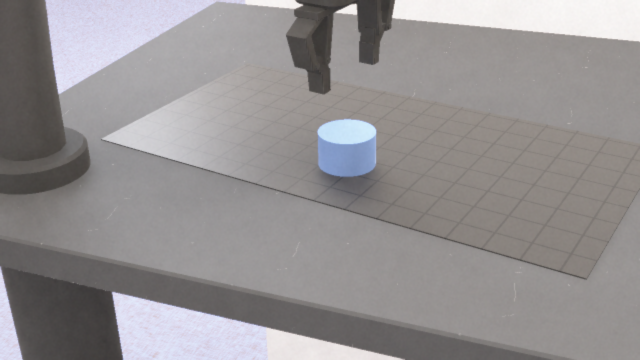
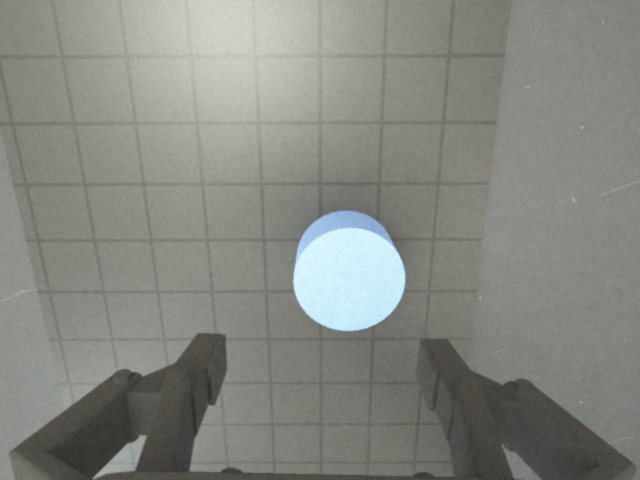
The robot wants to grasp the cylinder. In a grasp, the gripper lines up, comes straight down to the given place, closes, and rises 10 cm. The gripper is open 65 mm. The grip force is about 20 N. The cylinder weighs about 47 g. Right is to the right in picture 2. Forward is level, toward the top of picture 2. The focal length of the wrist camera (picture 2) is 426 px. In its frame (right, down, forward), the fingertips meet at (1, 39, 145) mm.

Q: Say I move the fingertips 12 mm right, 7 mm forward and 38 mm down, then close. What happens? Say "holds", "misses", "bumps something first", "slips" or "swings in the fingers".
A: misses
